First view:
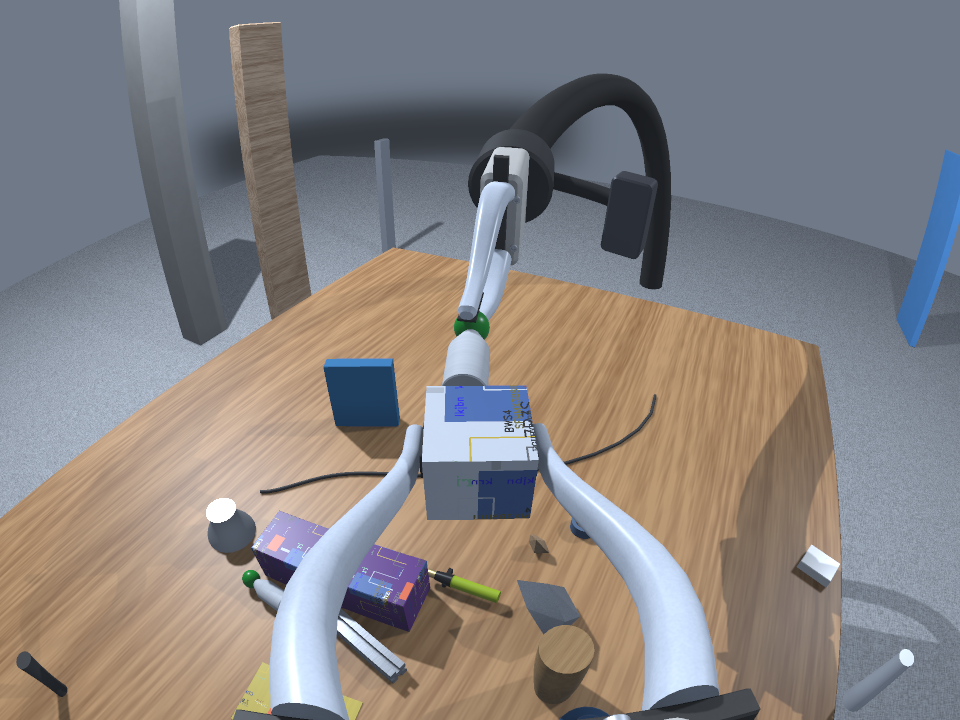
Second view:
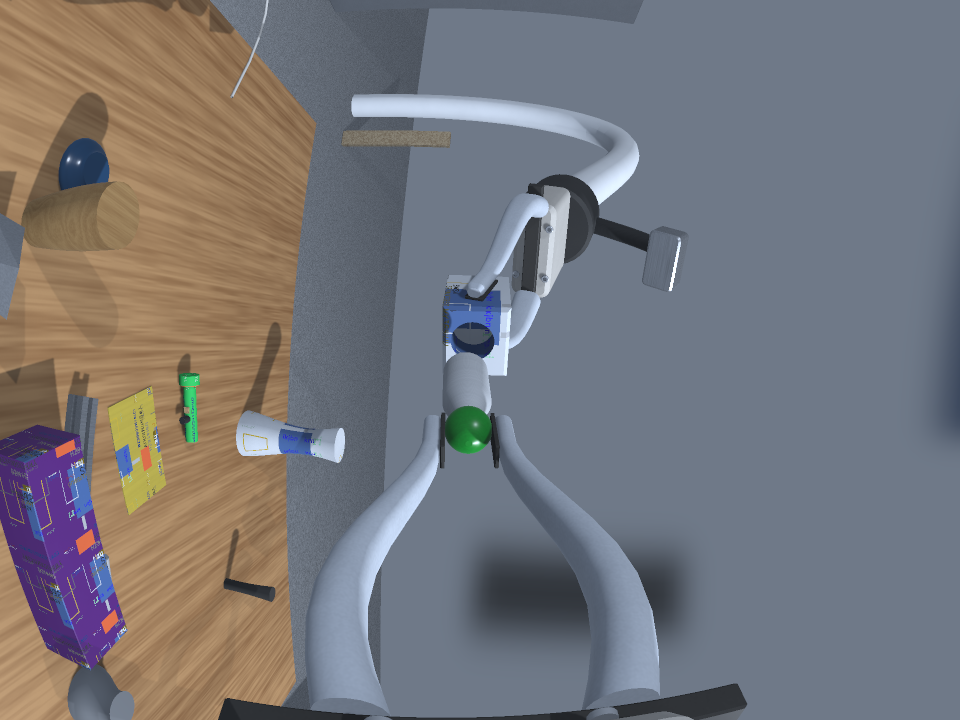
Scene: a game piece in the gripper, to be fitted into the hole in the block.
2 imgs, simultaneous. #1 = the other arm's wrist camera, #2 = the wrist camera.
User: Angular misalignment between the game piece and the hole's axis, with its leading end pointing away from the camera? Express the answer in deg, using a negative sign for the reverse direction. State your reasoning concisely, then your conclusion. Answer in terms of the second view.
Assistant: If it were straight, the game piece would be seen about 33° from end-on
It's seen about 27° from end-on
Its back end leans 33 - 27 = 6° towards the camera, so its leading end points away from the camera
Answer: 6
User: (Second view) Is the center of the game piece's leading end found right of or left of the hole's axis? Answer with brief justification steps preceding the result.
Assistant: Leading end at (465, 371), hole at (472, 341)
Gap along the axis ≈ 16.7 mm
Pushed straight in, it lands at (467, 351)
Its miss has a component of 4.8 px left
Scale that way ≈ 2.31 px/mm
Offset = 4.8 / 2.31 = 2.1 mm
Answer: Left
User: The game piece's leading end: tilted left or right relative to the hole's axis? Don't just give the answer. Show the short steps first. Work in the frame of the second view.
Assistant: Leading end at (465, 371)
50 mm back along its center line: (468, 443)
If it were straight, that would be at (459, 453)
The difference has a component of 8.8 px right
At about 3.07 px/mm, that's 8.8 / 3.07 = 2.9 mm
Its back end leans asin(2.9 / 50) = 3° that way, so its leading end points left
Answer: Left
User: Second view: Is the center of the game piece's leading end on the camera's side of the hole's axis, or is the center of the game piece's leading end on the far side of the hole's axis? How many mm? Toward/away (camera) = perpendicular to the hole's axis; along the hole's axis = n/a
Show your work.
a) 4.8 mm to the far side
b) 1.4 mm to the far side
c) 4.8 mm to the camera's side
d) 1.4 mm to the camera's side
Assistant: The second view: leading end at (465, 371), hole at (472, 341)
The first view: leading end at (464, 392), hole at (478, 416)
Let g be the gap along the axis, d the offset away from the second view's camera, and s the offset to the right in the second view
s ≈ -2.1 mm
In the second view it looks 12.4 mm out along the axis: 0.49 g + 0.87 d + 0.01 s = 12.4
In the first view it looks 9.9 mm out along the axis: 0.68 g + 0.01 d + 0.73 s = 9.9
Solving: g = 16.7 mm, d = 4.8 mm
Answer: a
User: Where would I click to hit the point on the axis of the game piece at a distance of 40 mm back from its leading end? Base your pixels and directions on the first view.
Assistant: (471, 330)
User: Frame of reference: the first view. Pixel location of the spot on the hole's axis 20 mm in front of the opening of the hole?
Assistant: (476, 382)
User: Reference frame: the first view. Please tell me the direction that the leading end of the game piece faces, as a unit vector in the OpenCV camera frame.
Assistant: [-0.06, 0.64, -0.76]
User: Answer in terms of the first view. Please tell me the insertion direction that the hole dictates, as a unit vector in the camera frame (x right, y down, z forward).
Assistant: [0.04, 0.60, -0.80]
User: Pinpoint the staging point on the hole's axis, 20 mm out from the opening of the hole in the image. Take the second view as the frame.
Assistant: (471, 366)
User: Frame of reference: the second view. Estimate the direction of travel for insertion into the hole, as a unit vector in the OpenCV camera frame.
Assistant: [0.02, -0.52, 0.85]
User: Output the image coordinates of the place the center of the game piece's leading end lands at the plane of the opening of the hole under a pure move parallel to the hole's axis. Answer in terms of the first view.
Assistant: (465, 421)
